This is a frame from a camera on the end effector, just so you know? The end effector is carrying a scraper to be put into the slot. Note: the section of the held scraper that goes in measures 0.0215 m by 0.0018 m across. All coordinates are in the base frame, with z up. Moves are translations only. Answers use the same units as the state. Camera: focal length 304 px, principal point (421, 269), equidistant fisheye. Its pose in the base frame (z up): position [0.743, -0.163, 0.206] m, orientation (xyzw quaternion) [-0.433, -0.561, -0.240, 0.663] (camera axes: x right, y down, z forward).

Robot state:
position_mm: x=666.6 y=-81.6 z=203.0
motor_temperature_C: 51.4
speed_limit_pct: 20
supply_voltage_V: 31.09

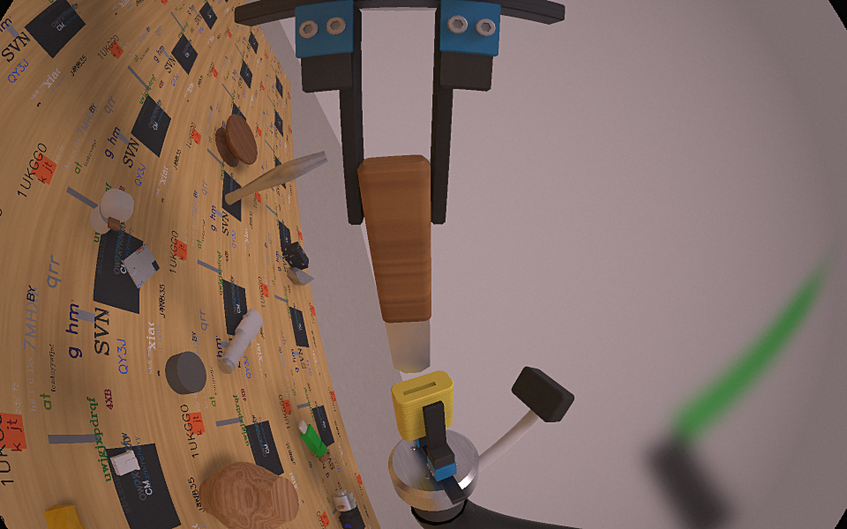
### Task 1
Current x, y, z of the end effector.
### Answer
x=666.6 y=-81.6 z=203.0
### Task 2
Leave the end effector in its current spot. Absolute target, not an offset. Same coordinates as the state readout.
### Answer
x=666.6 y=-81.6 z=203.0
